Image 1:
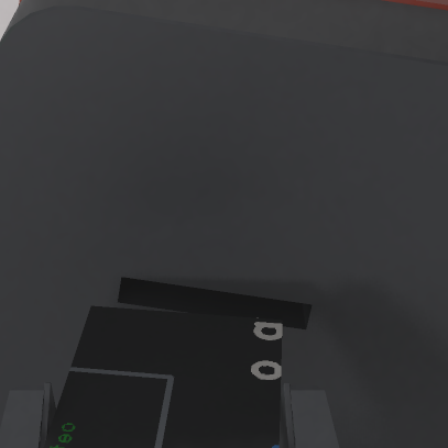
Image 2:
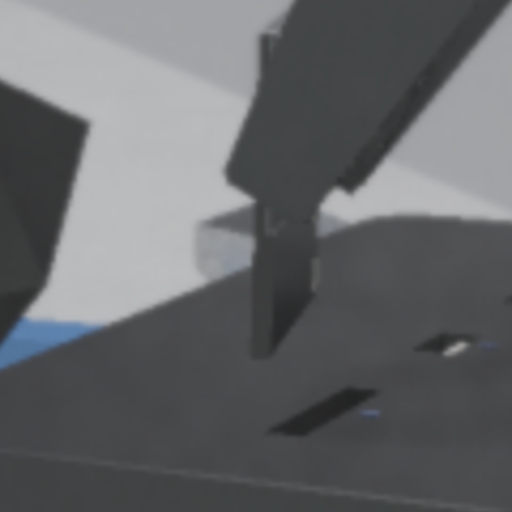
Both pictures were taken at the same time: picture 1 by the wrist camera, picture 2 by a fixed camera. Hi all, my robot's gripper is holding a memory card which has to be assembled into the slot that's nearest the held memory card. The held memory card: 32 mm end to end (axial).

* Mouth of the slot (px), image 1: [214, 303]
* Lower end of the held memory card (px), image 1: [185, 319]
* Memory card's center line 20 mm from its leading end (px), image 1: [166, 429]
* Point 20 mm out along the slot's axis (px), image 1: [217, 405]
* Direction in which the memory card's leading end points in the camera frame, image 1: [0.12, -0.32, 0.94]
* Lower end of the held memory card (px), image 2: [284, 325]
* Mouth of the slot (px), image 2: [325, 411]
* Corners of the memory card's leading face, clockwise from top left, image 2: [296, 295], [316, 296], [271, 358], [250, 357]
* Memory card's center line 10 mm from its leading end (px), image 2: [287, 230]
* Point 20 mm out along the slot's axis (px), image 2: [338, 219]
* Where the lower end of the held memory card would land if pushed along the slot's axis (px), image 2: [278, 415]
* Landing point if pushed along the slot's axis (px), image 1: [186, 276]
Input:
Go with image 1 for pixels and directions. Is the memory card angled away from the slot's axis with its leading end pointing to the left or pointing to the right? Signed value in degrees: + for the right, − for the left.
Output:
+5.4
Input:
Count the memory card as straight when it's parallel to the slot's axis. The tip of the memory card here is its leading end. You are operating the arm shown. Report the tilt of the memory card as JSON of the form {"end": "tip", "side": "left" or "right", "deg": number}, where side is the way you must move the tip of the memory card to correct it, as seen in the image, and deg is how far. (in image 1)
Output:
{"end": "tip", "side": "left", "deg": 5.4}
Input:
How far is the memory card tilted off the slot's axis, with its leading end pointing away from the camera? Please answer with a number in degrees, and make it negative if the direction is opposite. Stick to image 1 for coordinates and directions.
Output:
+0.9
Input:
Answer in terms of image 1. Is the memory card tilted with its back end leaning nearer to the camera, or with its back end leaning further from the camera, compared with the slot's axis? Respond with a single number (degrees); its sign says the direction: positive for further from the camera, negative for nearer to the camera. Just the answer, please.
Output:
-0.9
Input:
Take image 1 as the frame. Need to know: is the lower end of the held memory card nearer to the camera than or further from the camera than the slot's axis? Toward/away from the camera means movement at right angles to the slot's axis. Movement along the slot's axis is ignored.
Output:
Nearer
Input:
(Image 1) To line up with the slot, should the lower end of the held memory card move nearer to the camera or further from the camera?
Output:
Further
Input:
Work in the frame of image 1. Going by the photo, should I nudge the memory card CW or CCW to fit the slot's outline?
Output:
Nudge it 8.6° CW.
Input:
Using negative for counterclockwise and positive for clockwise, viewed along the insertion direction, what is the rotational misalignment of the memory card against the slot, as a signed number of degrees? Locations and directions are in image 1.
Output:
-8.6°
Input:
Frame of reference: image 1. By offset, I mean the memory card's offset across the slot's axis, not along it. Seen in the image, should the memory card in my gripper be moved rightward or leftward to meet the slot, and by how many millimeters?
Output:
Rightward, 3.7 mm
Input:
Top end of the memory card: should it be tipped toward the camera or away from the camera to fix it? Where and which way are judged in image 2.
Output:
away
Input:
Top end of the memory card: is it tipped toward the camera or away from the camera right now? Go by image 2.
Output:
toward
